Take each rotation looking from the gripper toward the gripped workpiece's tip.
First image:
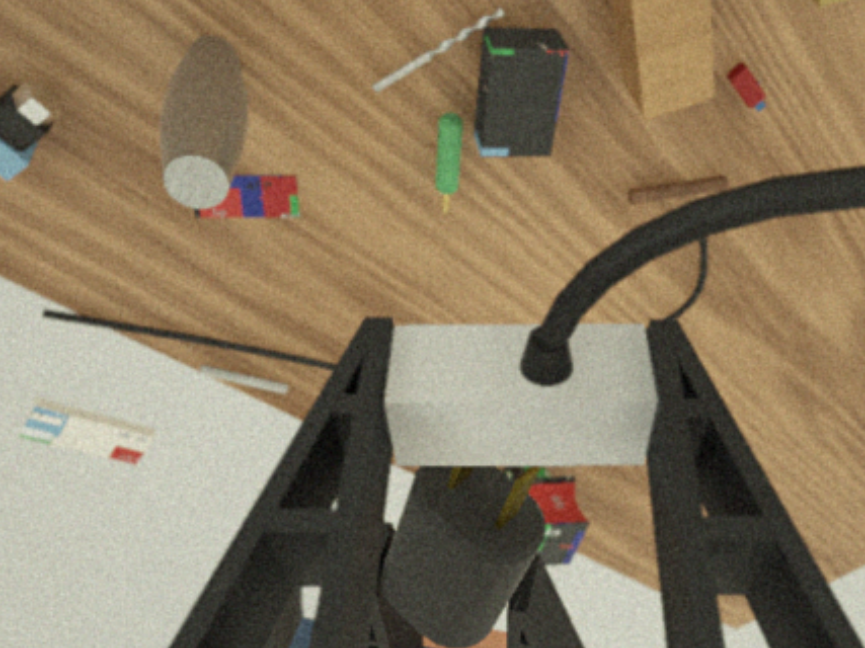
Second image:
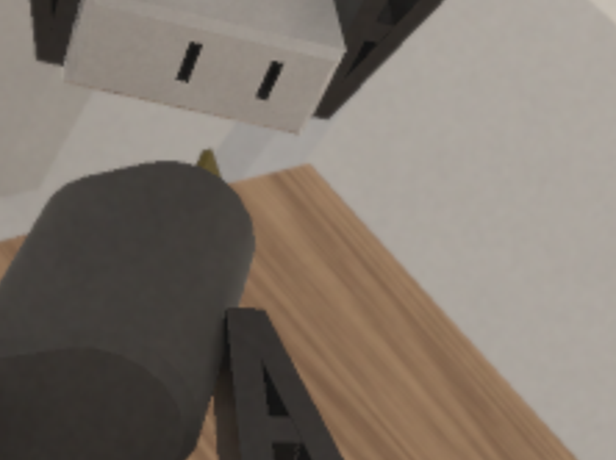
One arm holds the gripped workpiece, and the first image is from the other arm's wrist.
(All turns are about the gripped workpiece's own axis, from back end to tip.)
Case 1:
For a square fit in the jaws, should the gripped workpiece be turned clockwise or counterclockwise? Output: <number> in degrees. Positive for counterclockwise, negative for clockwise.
-23
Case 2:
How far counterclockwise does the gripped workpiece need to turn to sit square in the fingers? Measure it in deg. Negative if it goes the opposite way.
-23
